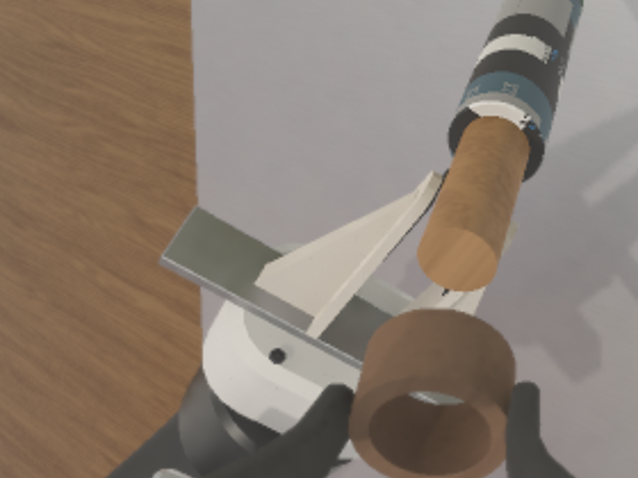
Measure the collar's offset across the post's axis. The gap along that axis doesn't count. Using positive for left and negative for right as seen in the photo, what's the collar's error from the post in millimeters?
-3.3 mm
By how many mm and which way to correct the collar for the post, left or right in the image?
3.3 mm left
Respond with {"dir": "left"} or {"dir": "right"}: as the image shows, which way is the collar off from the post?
{"dir": "right"}
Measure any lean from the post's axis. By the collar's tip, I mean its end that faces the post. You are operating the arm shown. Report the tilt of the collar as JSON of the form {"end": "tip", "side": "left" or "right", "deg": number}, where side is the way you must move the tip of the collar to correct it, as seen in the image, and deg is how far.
{"end": "tip", "side": "right", "deg": 6}
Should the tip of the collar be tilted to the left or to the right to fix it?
The tip should be tilted to the right.
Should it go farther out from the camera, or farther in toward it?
Farther out from the camera, 19.8 mm.
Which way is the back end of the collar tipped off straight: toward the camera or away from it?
The back end is tipped toward the camera.
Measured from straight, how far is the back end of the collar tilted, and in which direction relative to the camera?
4°, toward the camera
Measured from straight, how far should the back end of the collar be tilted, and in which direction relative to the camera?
4°, away from the camera
